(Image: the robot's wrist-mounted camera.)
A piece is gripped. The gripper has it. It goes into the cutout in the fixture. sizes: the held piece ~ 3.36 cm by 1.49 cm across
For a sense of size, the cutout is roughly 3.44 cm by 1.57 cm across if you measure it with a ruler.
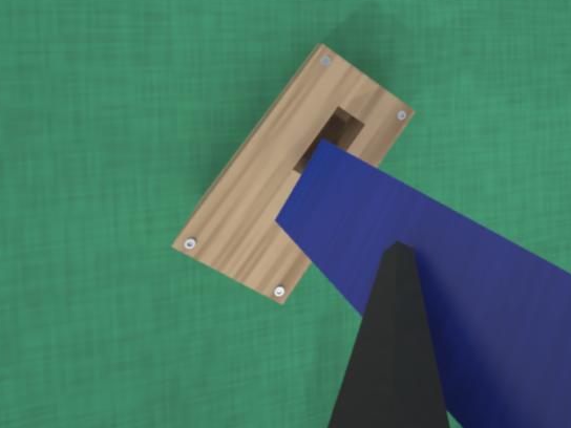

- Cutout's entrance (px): (329, 146)
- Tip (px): (313, 184)
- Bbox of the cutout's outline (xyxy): [292, 105, 365, 187]
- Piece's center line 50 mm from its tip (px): (394, 246)
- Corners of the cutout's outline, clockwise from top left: (338, 105), (365, 124), (321, 187), (292, 169)
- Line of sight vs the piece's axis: 36.6 degrees
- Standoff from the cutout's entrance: 22.3 mm
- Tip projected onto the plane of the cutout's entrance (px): (311, 166)

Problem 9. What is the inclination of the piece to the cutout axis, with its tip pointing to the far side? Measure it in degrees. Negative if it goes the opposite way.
-9.2

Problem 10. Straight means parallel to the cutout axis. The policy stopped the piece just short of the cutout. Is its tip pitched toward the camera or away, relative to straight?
Its tip is pitched toward the camera.

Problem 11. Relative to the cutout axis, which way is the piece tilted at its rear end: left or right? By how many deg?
Right, 24.1 degrees

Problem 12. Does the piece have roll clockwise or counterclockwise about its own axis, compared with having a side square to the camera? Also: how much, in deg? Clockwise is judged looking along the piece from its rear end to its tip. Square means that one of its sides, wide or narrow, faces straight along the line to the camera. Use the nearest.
Counterclockwise, 9.2 degrees

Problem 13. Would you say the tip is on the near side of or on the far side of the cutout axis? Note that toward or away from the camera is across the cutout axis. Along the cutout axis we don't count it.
Far side

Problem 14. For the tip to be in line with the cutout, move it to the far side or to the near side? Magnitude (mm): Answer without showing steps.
Near side, 6.9 mm

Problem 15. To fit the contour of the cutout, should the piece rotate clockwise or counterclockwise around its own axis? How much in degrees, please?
Clockwise, 1.4 degrees
